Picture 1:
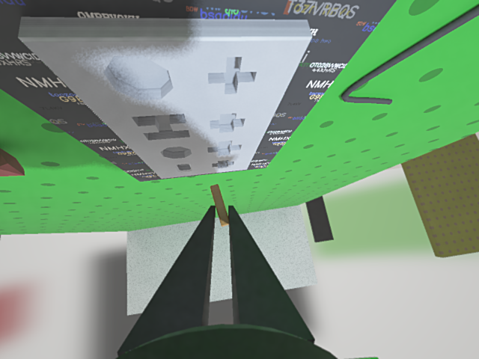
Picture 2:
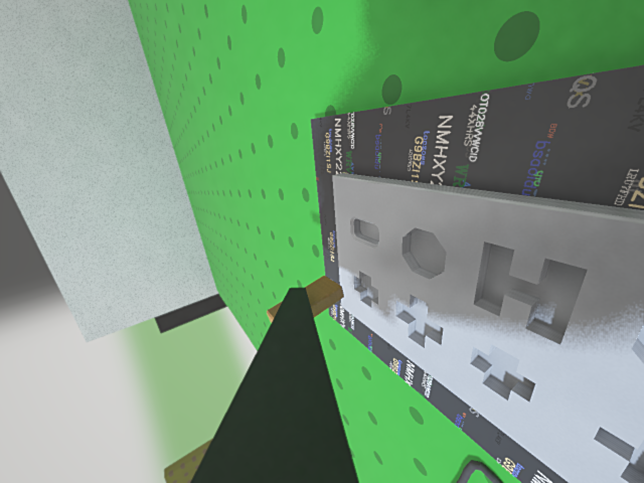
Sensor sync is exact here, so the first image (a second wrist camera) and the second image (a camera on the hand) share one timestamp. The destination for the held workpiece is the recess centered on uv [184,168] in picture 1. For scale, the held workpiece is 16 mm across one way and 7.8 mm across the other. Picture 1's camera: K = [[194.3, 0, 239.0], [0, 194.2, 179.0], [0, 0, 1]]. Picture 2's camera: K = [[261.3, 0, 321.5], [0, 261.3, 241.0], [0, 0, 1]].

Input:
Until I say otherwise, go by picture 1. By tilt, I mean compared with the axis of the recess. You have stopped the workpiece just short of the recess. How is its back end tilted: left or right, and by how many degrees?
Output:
Right, 9°
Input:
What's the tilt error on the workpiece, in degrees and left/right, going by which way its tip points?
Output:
9° left
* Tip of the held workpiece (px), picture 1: (214,186)
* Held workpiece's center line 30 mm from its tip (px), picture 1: (224,219)
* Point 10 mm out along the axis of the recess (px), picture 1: (185,179)
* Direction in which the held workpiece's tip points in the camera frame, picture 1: [-0.31, -0.92, 0.23]
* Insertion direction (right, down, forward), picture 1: [-0.15, -0.96, 0.24]
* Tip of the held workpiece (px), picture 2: (334,285)
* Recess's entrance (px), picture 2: (363,232)
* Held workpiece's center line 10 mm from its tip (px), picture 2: (318,295)
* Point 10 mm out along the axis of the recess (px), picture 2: (348,237)
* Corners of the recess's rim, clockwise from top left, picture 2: (351,218), (377,226), (377,246), (352,236)
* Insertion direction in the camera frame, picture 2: [0.83, -0.29, 0.48]
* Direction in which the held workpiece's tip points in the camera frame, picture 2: [0.80, -0.43, 0.42]
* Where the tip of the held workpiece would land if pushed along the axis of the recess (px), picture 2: (362,272)
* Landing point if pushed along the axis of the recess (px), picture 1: (211,166)
